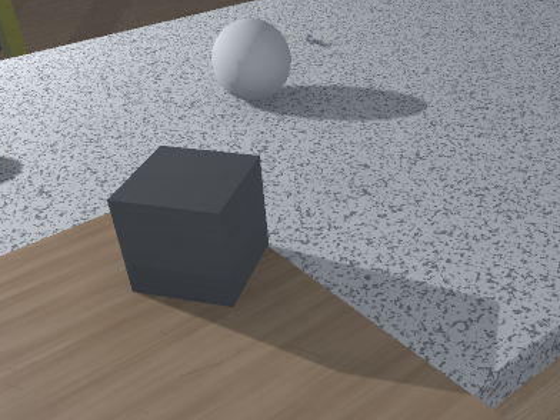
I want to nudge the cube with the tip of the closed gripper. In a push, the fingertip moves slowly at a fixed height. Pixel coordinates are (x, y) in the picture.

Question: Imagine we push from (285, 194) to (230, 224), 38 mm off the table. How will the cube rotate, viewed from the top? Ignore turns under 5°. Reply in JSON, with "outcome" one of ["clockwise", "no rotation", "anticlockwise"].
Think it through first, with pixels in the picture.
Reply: In the picture, it goes mostly left.
The center of mass is at (195, 223). Projected to the push's height, it's at (194, 213).
The push's line passes below the center of mass.
Pushing left, below the center of mass, turns it clockwise.
Answer: {"outcome": "clockwise"}
